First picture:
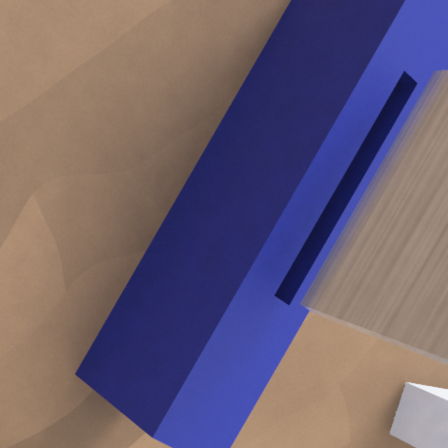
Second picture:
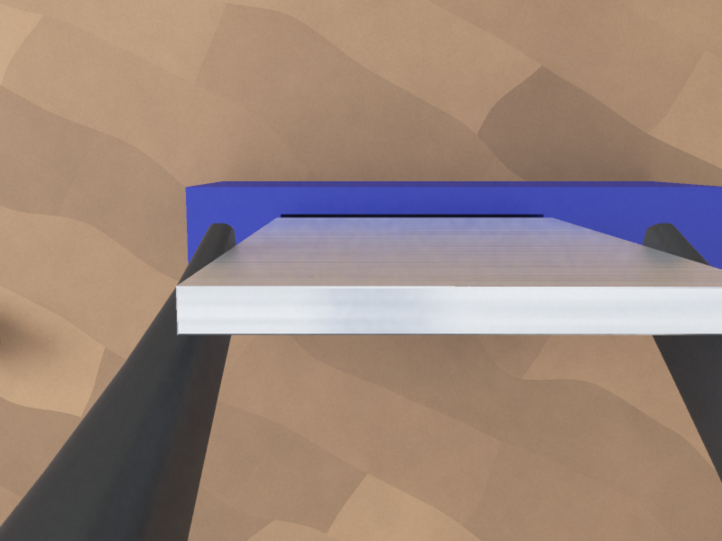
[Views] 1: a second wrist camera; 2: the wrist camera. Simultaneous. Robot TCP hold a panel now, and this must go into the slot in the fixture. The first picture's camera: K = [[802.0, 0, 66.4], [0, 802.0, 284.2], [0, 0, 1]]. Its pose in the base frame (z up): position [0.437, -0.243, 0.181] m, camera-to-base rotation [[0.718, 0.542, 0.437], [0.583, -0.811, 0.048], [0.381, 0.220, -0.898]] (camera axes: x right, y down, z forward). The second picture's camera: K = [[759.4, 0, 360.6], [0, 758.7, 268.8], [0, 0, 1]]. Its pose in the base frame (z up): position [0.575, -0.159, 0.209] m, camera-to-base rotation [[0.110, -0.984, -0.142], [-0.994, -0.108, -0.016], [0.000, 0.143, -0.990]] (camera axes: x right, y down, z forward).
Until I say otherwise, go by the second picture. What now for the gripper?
It's lined up and straight, so guide it straight in.
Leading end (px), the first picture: x=373, y=192
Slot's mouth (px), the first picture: x=346, y=188
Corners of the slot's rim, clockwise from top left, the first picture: x=404, y=70, x=417, y=83, x=289, y=305, x=274, y=295
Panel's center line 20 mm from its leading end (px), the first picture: x=441, y=203
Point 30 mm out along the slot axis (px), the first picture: x=443, y=204
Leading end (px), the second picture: x=414, y=228
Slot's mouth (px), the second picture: x=412, y=225
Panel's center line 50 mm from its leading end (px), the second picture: x=434, y=256
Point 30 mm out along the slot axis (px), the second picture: x=421, y=238
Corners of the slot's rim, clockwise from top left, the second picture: x=280, y=214, x=543, y=214, x=542, y=237, x=281, y=237
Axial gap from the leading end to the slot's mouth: 9.2 mm
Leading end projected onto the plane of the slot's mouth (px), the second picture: x=411, y=225
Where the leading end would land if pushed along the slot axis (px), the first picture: x=346, y=188

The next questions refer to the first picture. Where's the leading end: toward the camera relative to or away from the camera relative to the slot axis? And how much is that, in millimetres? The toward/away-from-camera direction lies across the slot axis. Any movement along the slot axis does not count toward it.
Away, 0.1 mm
